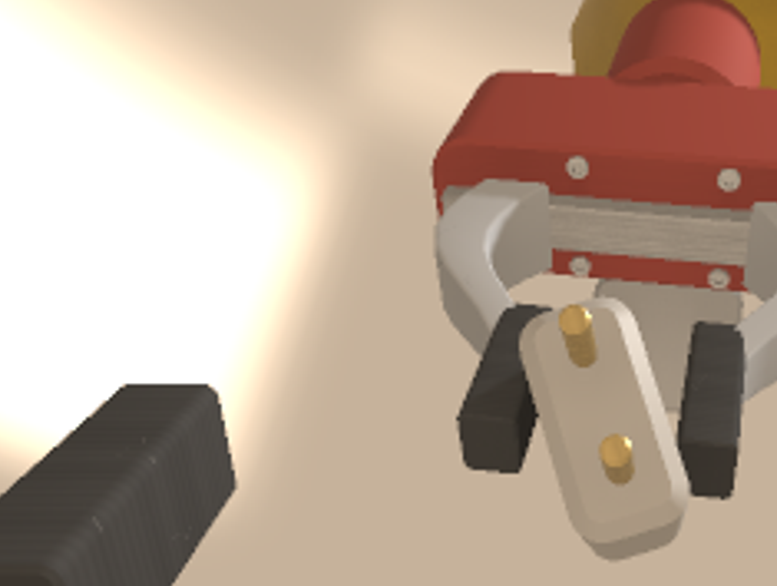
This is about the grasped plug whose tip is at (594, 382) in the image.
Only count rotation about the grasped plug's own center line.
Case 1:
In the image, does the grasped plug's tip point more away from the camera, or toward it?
Toward
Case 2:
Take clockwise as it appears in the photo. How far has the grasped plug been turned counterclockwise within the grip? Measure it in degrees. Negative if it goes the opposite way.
25
